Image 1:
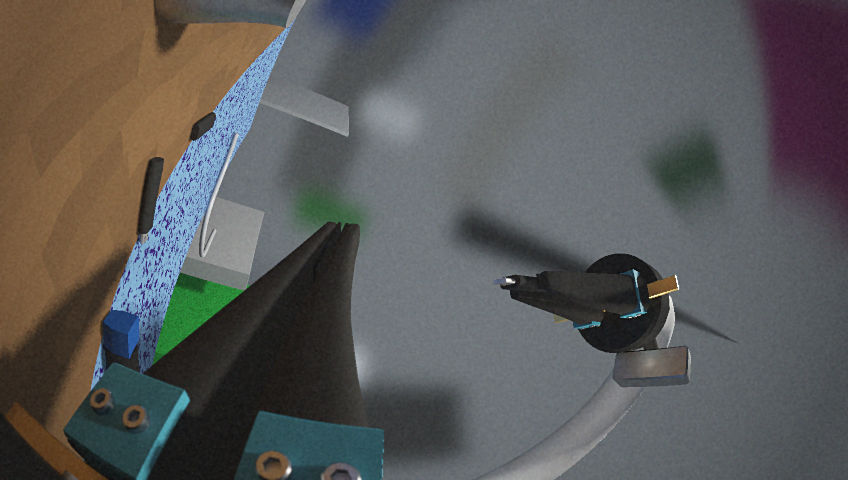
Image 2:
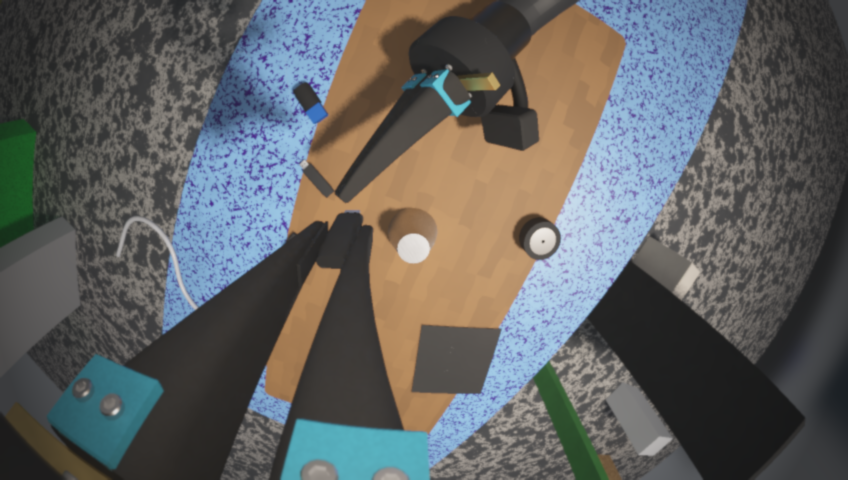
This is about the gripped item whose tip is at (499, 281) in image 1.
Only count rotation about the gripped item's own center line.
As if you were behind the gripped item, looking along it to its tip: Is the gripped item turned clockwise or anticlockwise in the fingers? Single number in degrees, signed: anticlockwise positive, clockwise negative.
6
